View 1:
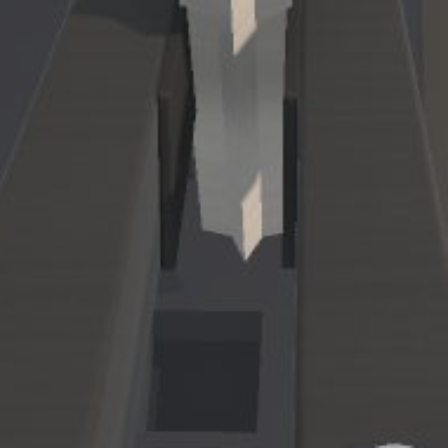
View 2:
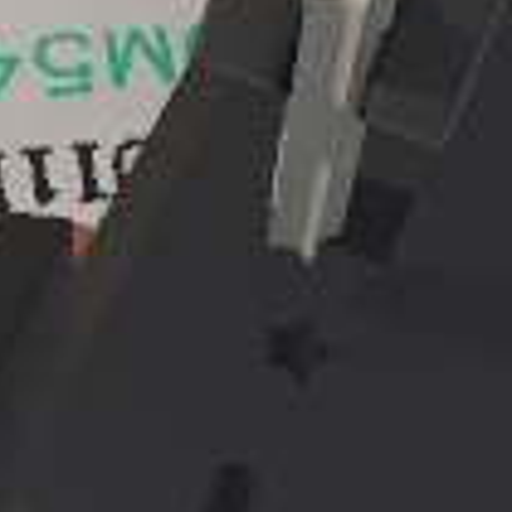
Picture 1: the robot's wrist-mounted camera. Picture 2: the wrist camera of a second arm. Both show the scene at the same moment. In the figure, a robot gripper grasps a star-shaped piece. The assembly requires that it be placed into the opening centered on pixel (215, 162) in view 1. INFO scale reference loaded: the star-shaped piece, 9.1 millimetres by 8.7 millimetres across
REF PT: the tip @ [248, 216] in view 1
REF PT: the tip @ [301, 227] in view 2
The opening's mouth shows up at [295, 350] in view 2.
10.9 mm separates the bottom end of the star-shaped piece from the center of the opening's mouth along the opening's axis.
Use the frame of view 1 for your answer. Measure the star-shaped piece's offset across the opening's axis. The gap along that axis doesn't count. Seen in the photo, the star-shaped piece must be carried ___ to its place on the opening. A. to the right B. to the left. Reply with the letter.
B
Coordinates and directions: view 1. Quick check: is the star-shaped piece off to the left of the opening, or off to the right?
It's off to the right.
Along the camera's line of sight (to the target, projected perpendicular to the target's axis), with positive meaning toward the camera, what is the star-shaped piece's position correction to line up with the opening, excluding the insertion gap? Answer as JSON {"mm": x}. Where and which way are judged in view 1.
{"mm": -10.3}
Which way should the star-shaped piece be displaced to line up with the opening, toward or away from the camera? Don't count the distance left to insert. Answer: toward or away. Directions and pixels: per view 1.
away
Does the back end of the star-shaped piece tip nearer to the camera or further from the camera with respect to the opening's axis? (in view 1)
further
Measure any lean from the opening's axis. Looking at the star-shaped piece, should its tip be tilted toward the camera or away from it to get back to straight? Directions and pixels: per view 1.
away
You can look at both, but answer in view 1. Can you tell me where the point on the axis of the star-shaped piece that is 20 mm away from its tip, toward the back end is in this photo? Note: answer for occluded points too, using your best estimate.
[243, 124]
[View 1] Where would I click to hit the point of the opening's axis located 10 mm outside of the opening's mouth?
[213, 127]
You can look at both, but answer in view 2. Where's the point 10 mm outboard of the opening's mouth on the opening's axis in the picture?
[304, 308]
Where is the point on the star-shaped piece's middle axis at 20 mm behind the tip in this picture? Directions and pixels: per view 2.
[317, 142]
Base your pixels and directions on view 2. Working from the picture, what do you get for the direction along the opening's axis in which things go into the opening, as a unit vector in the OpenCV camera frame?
[-0.08, 0.56, 0.83]
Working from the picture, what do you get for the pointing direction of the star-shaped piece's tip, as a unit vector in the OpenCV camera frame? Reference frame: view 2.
[-0.07, 0.48, 0.87]
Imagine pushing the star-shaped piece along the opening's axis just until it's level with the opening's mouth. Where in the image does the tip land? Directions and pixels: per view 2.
[291, 275]
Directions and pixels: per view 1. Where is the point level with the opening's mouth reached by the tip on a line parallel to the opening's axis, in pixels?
[249, 250]
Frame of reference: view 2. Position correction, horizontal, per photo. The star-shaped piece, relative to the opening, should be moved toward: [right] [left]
Right
